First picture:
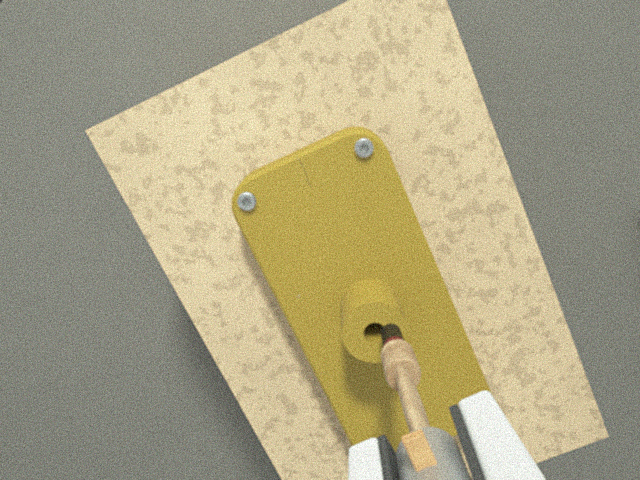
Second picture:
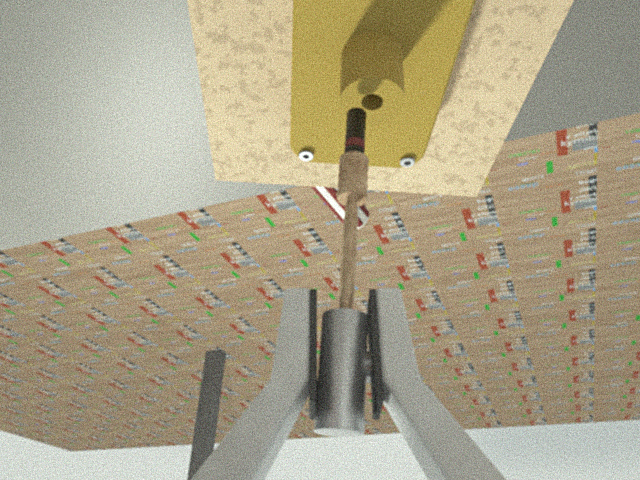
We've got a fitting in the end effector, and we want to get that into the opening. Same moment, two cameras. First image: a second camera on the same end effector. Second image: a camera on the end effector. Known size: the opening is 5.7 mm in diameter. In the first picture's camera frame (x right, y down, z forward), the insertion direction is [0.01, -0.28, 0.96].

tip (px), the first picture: (390, 332)
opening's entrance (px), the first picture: (374, 332)
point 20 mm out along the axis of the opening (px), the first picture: (382, 372)
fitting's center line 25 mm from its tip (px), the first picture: (403, 376)
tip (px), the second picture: (356, 113)
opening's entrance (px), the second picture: (372, 102)
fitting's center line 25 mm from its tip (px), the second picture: (351, 198)
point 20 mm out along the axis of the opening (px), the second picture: (373, 163)
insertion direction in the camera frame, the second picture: [0.04, -0.85, 0.53]
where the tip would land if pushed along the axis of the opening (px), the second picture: (356, 102)
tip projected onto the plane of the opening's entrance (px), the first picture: (388, 325)
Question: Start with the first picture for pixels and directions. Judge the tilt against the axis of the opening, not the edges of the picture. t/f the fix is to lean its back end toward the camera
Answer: false
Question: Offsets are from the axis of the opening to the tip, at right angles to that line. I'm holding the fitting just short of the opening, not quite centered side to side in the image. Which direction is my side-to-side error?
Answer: Rightward.
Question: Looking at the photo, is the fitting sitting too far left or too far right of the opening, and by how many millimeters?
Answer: Too far right, 3.8 mm
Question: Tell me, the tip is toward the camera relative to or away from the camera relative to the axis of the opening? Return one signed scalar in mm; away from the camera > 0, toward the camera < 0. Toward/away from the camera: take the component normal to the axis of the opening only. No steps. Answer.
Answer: -1.1
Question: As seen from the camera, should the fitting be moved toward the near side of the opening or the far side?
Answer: far
